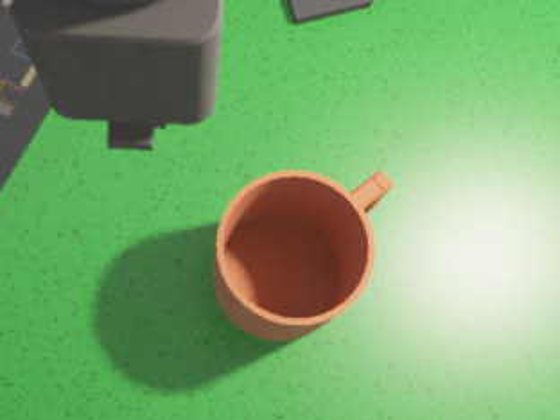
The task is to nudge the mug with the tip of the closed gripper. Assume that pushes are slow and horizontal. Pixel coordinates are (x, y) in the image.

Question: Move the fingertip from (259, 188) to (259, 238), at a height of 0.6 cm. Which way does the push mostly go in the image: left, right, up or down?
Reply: down

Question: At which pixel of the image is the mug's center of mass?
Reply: (292, 258)

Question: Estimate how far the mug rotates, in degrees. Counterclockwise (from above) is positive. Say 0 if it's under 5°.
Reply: 12
